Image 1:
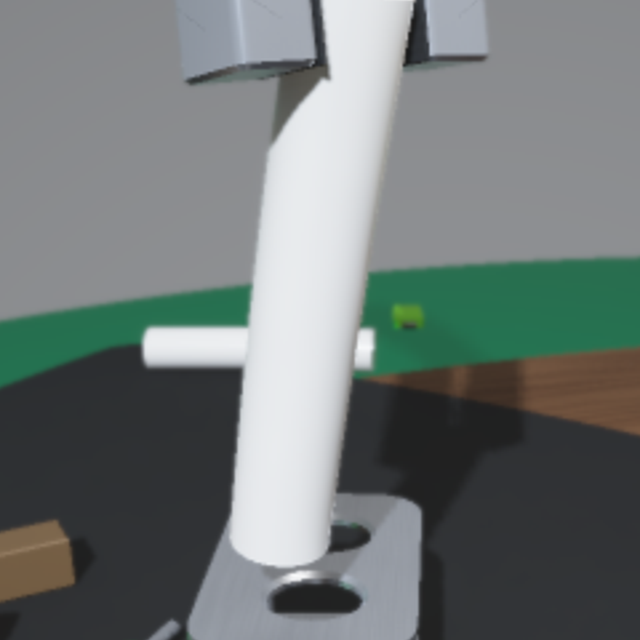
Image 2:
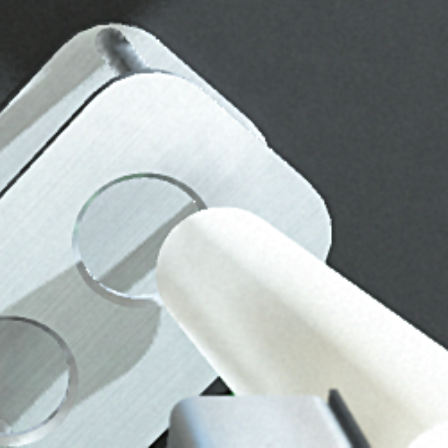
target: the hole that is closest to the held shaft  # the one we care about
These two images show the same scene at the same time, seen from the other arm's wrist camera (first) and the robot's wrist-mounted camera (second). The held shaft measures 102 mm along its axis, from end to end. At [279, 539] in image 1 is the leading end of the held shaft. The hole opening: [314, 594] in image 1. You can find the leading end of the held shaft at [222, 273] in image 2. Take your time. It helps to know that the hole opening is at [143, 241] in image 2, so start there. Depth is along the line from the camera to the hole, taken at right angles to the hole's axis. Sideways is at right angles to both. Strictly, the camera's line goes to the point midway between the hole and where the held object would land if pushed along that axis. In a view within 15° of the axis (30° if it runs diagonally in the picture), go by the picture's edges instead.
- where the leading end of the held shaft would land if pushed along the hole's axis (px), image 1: [282, 608]

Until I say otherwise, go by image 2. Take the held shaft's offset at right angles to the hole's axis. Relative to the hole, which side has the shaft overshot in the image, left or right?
Right

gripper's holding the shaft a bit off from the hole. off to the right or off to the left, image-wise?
to the right
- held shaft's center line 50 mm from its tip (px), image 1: [308, 292]
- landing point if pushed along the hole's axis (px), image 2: [198, 237]
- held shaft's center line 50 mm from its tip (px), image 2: [318, 363]

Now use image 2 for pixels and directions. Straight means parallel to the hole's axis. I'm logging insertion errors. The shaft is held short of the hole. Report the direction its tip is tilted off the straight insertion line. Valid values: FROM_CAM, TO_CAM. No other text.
FROM_CAM

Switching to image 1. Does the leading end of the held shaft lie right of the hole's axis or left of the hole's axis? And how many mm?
left, 6.6 mm

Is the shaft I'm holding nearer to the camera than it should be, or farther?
It's nearer than it should be.

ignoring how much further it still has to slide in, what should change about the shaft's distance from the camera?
make it farther
